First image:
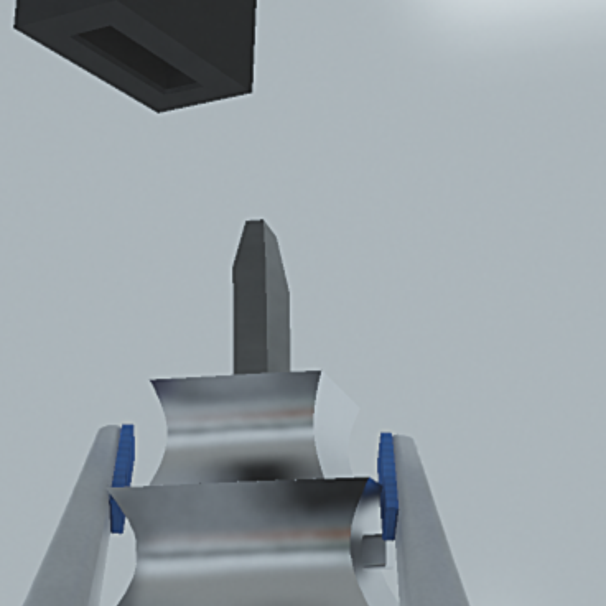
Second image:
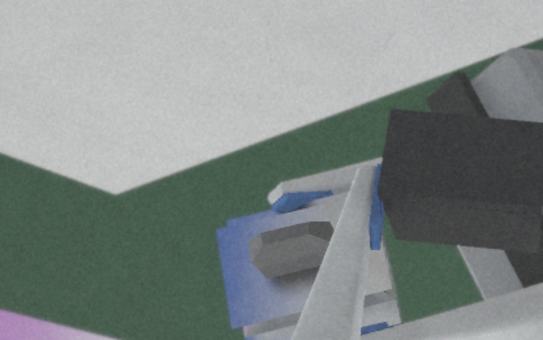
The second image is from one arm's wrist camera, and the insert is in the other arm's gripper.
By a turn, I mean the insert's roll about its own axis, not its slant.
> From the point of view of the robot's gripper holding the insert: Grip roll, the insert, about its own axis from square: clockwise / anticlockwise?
anticlockwise

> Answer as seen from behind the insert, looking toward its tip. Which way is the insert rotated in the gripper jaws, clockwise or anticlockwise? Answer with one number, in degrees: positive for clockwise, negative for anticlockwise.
-13

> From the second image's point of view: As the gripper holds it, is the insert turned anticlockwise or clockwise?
clockwise
